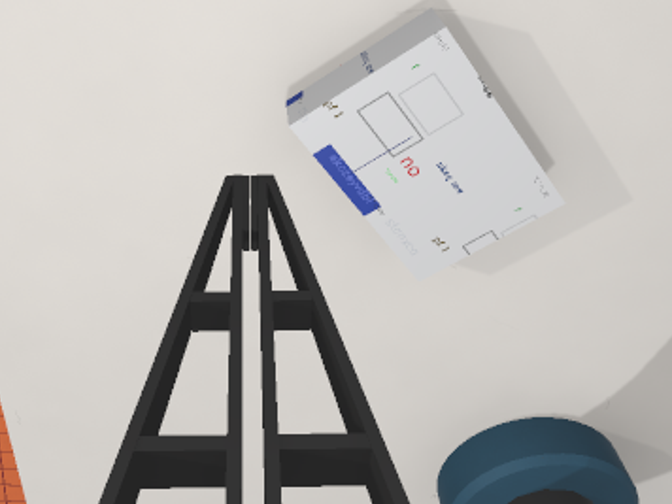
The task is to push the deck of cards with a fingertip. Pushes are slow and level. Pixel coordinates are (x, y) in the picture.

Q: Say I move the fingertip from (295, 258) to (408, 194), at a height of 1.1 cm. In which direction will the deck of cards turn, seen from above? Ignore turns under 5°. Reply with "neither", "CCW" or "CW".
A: CCW

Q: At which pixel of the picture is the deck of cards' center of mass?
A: (424, 152)
